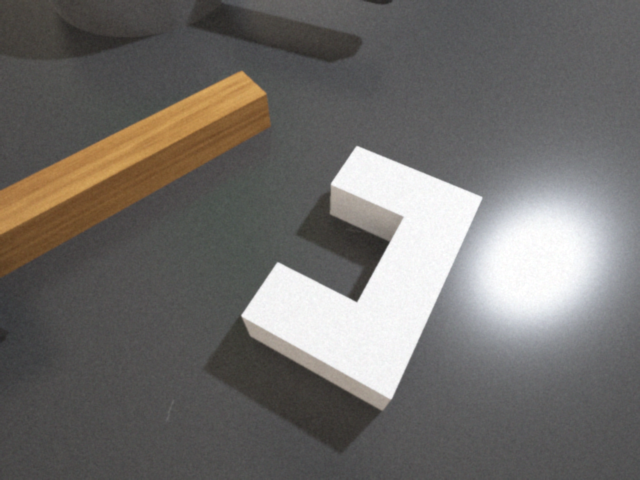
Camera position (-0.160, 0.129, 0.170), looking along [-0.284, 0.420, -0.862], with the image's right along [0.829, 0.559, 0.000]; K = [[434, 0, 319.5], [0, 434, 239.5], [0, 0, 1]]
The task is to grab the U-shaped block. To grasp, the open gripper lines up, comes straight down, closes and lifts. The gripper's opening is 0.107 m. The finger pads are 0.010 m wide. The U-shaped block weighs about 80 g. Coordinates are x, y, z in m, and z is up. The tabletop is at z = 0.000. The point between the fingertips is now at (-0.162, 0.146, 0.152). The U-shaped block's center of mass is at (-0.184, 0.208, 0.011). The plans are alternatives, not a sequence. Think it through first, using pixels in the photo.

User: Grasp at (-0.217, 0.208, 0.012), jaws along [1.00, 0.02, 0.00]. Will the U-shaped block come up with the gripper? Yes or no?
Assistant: Open fingertips: (215, 176) and (426, 294)
Their height above the table: 0.012 m
Way in: a finger hits the U-shaped block at (443, 278).
Answer: No

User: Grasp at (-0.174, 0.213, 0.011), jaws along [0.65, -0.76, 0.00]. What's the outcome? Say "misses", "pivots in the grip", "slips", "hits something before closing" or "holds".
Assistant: Open fingertips: (380, 170) and (439, 411)
Their height above the table: 0.011 m
Way in: a finger hits the U-shaped block at (374, 154).
Answer: hits something before closing
